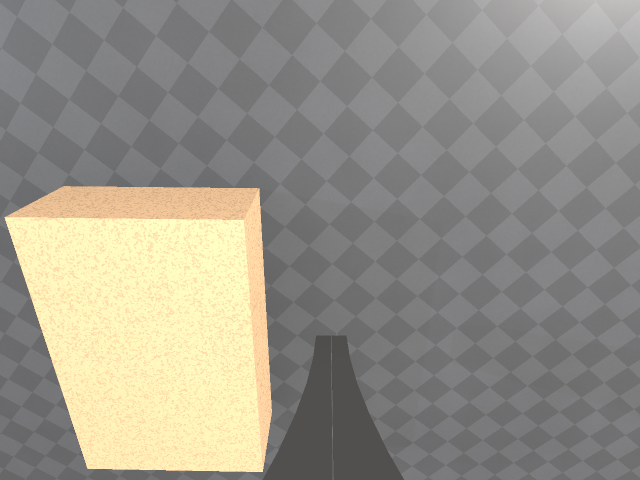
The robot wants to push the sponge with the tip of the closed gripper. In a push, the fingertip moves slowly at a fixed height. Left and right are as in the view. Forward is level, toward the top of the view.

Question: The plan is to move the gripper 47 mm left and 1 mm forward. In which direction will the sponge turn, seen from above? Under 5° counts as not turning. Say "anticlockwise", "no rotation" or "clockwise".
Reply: no rotation

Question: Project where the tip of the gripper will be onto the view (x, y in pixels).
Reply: (186, 352)

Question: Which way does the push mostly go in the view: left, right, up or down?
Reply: left

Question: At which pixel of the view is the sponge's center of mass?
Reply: (168, 336)
